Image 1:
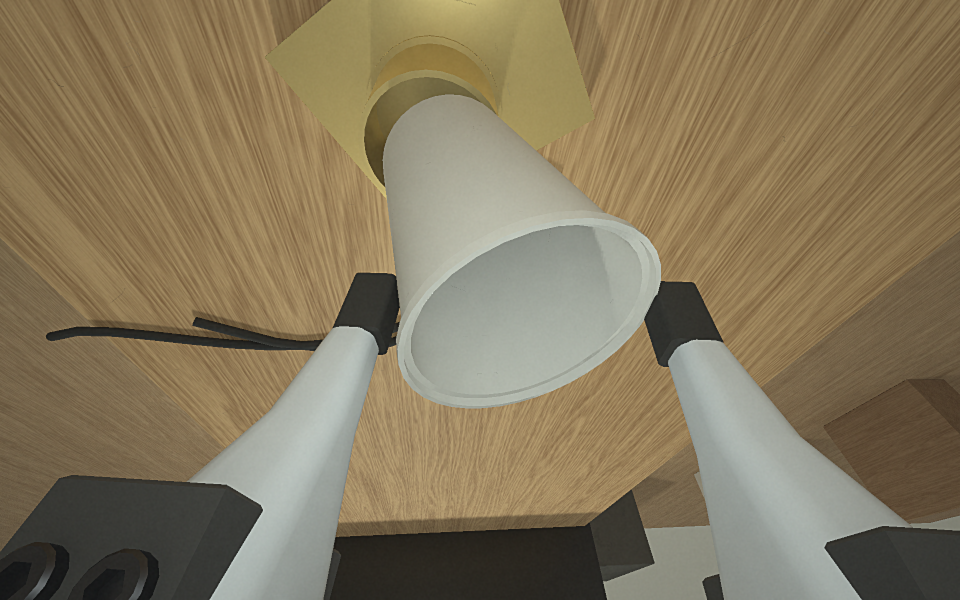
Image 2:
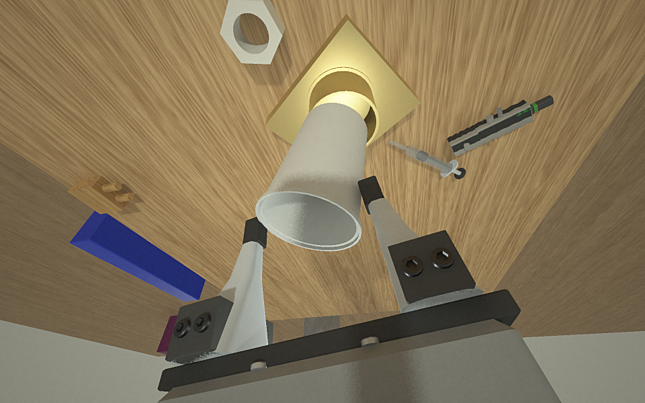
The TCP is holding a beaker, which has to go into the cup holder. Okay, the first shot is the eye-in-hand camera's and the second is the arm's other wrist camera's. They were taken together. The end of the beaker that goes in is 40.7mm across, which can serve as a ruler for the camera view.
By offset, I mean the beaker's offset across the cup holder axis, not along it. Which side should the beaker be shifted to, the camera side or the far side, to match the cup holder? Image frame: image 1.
The camera side, 1.1 mm.
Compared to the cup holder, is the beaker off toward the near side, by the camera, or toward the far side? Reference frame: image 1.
Toward the far side, 1.1 mm.
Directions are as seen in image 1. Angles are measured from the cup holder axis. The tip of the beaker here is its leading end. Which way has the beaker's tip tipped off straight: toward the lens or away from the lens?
Away from the lens, by 2°.
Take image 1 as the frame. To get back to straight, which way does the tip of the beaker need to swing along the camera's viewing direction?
Toward the camera
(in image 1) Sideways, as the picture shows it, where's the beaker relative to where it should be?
Too far right
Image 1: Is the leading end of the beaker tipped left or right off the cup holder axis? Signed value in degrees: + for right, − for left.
-13
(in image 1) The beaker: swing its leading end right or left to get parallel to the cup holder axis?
Right
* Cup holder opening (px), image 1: (432, 151)
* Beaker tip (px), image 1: (448, 165)
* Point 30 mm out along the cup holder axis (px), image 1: (428, 202)
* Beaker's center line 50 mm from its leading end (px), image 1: (499, 264)
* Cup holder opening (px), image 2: (343, 126)
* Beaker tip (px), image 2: (335, 131)
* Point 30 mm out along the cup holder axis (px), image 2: (346, 155)
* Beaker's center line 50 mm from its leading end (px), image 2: (317, 191)
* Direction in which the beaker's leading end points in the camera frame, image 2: [0.22, -0.79, 0.58]
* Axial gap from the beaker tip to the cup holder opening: 6.0 mm
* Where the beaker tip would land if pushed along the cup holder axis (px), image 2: (334, 126)
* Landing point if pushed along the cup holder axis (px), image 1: (448, 156)
